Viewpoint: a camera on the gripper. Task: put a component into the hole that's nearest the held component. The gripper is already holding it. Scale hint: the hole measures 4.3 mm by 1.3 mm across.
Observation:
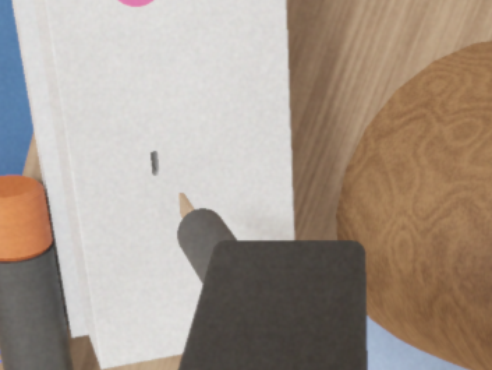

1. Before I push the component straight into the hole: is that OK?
Yes. It's lined up and straight, so push it straight in.
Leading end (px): (182, 204)
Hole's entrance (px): (155, 163)
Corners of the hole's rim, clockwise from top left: (149, 151), (157, 150), (160, 175), (152, 176)
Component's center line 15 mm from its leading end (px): (207, 241)
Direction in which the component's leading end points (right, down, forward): [-0.37, -0.48, 0.79]
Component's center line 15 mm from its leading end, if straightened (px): (207, 241)
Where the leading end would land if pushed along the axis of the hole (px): (155, 163)
